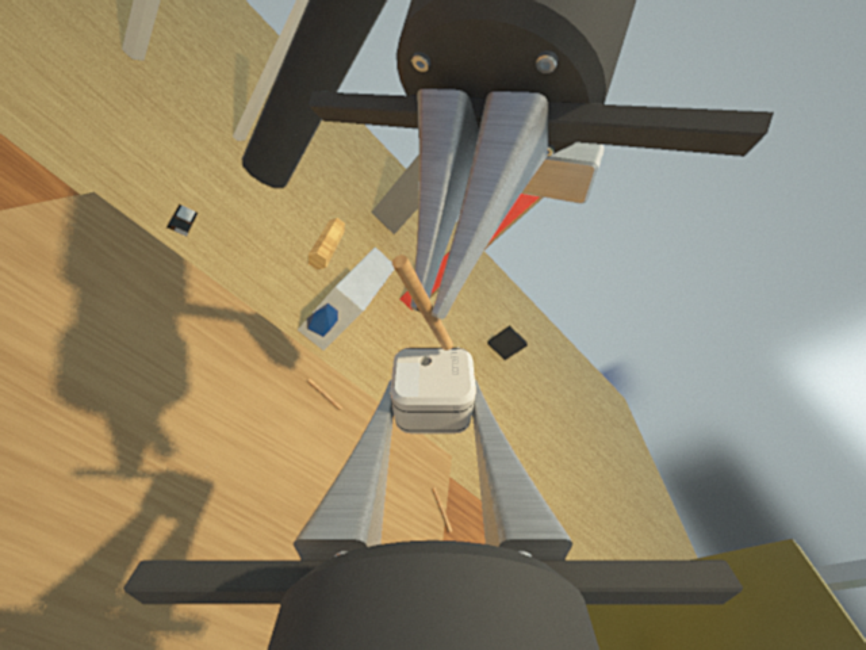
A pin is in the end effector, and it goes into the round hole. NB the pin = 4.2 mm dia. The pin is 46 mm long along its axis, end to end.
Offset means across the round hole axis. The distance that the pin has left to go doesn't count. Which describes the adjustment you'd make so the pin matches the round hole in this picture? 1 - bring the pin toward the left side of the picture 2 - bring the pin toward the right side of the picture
1
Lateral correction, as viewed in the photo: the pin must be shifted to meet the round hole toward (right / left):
Left
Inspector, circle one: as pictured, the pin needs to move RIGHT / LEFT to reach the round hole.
Left
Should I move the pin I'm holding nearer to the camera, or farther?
I should move it nearer.
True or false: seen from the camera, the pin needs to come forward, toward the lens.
True
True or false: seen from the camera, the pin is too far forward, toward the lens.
False
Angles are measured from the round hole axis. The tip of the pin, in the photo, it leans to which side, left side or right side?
right
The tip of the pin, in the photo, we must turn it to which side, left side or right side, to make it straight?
left
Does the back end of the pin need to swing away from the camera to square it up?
Yes
